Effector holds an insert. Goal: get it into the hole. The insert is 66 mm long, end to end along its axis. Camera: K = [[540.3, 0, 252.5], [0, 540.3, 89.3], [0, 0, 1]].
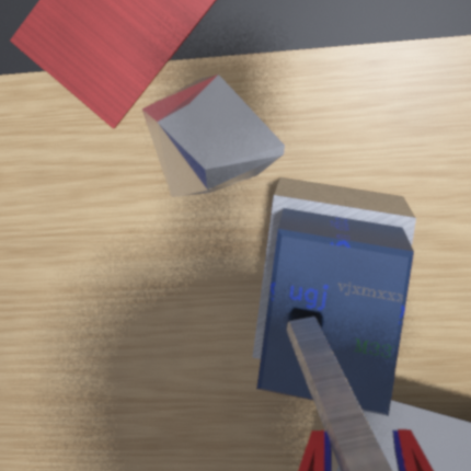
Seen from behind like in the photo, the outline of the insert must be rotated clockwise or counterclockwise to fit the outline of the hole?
clockwise

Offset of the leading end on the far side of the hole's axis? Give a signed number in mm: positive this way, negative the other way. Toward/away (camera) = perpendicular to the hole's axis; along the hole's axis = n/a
-1

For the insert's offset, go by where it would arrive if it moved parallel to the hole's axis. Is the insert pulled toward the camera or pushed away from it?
pulled
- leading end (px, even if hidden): [302, 326]
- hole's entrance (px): [305, 320]
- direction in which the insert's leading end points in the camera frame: [-0.14, -0.10, 0.98]

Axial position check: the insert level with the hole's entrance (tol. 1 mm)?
no
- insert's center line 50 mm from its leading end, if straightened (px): [293, 441]
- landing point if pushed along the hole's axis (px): [303, 317]
